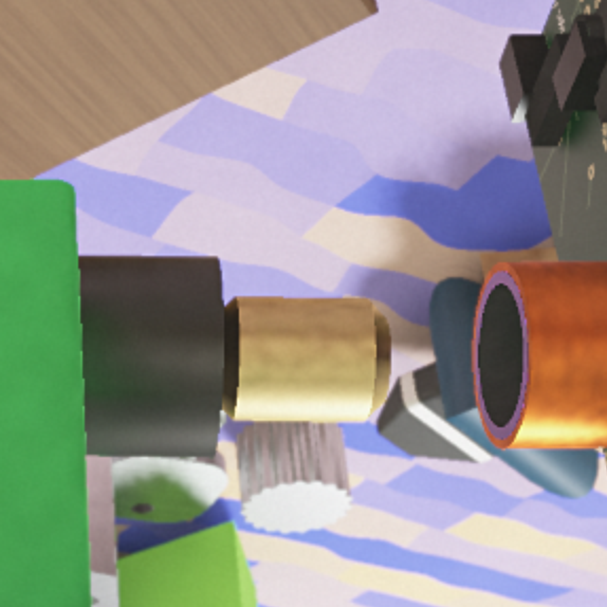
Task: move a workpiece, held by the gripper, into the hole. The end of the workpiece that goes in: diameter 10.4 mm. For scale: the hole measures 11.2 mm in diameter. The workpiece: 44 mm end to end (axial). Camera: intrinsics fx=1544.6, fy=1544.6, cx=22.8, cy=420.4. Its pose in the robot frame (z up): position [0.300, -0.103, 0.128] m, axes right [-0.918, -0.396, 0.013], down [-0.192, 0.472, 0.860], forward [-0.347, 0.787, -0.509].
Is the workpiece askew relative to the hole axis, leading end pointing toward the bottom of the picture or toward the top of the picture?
Down

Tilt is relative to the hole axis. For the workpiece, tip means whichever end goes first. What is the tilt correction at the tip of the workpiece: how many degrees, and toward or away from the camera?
3° away from the camera

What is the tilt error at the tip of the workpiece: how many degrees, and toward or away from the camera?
3° toward the camera

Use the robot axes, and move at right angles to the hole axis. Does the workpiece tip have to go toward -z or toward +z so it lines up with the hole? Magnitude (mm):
5 mm +z

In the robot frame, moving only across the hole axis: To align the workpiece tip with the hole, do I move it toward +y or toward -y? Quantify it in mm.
7 mm -y

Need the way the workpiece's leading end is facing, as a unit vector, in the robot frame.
[-0.91, -0.42, 0.05]

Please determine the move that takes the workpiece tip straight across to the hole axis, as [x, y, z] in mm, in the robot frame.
[3.1, -7.1, 4.6]

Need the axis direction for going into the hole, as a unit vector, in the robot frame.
[-0.92, -0.40, 0.00]

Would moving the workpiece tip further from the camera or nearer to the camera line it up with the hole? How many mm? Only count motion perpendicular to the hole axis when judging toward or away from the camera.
9 mm nearer

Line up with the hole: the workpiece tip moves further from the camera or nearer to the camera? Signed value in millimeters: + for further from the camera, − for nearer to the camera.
-9

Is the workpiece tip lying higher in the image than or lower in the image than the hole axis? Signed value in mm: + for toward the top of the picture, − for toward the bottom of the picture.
0

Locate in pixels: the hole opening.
[500, 355]

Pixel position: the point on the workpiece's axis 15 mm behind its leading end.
[203, 357]

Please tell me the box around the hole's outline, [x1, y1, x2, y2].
[478, 283, 524, 426]

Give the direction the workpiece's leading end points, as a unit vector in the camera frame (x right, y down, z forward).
[1.00, 0.02, -0.04]

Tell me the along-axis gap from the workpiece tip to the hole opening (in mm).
7

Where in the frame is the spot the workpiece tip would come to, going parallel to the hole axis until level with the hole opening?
[466, 359]
